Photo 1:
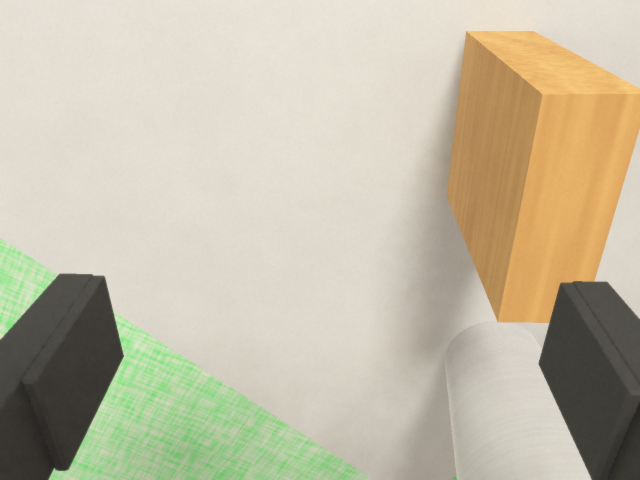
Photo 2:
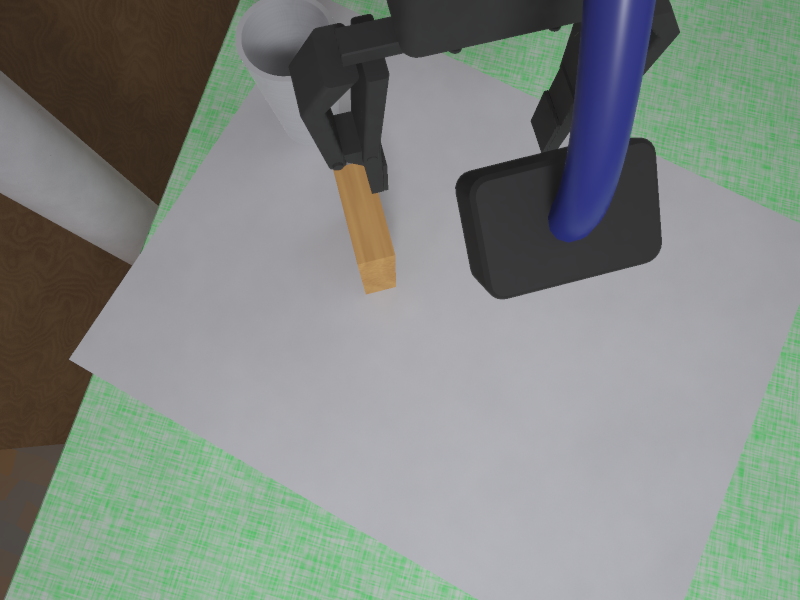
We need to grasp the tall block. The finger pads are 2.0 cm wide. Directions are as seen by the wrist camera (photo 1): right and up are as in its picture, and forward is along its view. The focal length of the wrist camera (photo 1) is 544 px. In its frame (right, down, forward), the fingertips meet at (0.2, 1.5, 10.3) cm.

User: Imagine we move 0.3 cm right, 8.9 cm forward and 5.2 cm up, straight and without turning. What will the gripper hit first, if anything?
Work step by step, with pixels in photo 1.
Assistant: Path of the gripper's tip: (330, 320) to (332, 136)
Height above the table: 11.0 cm to 0.7 cm
After 3.4 cm, a finger hits the tall block at (507, 267).
Answer: The tall block

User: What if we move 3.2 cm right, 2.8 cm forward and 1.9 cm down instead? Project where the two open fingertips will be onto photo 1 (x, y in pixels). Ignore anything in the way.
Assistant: (289, 380) and (631, 387)

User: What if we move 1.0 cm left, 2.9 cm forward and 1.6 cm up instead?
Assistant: (121, 235) and (457, 240)
